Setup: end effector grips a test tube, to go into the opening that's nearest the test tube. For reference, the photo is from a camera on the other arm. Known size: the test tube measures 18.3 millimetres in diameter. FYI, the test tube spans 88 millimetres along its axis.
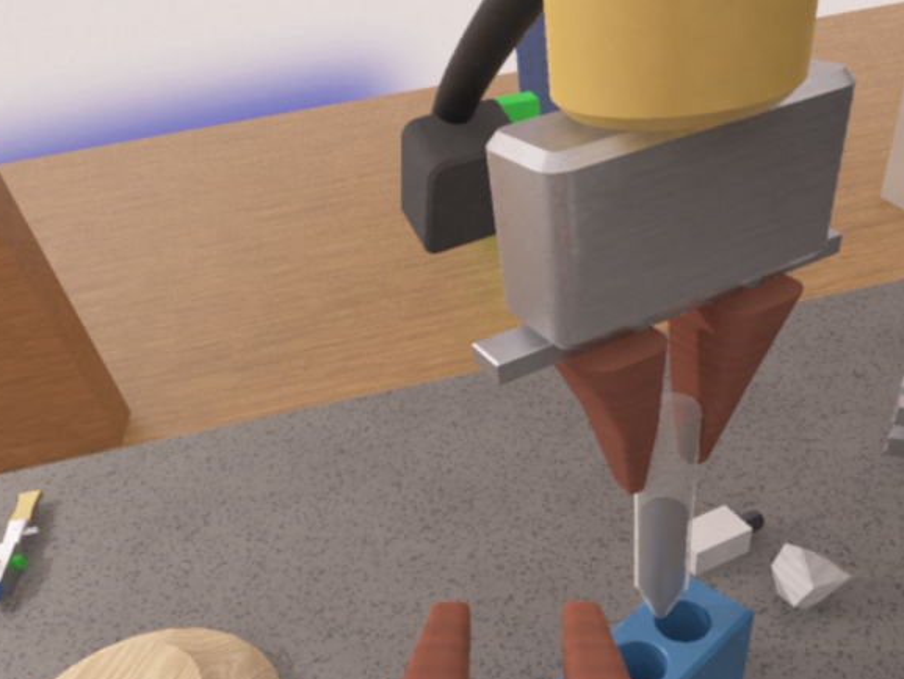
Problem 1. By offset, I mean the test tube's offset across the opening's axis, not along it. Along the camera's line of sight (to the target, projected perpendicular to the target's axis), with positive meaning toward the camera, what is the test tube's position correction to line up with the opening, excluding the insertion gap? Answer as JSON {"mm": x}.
{"mm": 2.1}
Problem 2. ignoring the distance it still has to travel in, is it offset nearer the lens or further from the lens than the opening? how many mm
further from the lens, 2.1 mm
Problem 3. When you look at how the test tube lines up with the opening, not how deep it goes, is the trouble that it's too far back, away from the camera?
Yes
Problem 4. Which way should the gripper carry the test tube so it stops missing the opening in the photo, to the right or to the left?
It should carry it to the right.
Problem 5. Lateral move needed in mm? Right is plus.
8.4 mm
